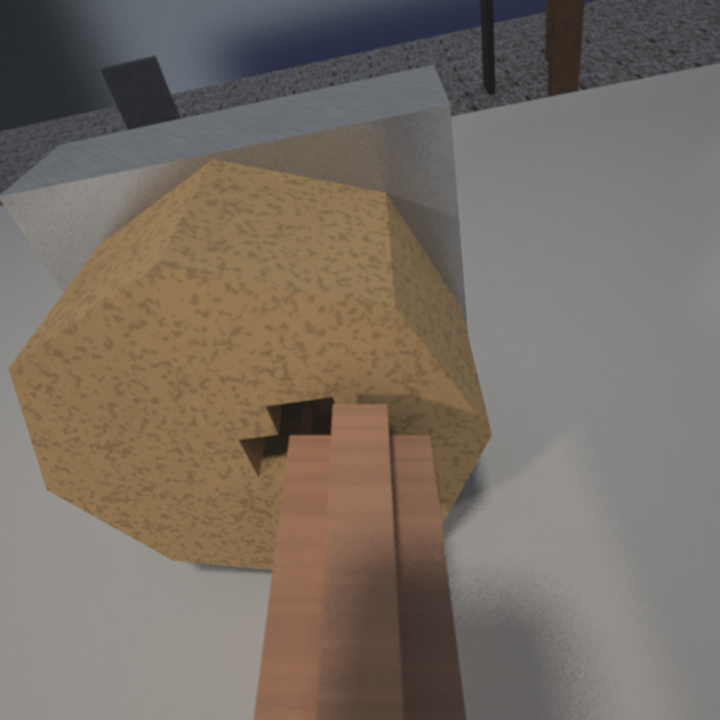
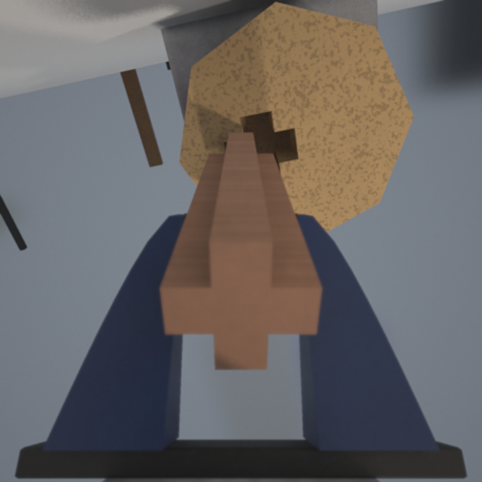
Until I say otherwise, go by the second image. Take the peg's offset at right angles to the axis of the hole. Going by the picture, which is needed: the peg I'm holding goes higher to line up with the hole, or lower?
higher
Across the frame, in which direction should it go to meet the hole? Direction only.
right
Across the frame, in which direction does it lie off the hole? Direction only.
left
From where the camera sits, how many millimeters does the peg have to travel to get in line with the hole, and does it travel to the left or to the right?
10.4 mm, to the right
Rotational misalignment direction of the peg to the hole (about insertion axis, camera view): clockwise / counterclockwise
clockwise
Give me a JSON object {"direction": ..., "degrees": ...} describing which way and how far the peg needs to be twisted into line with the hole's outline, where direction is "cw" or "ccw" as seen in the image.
{"direction": "ccw", "degrees": 11}
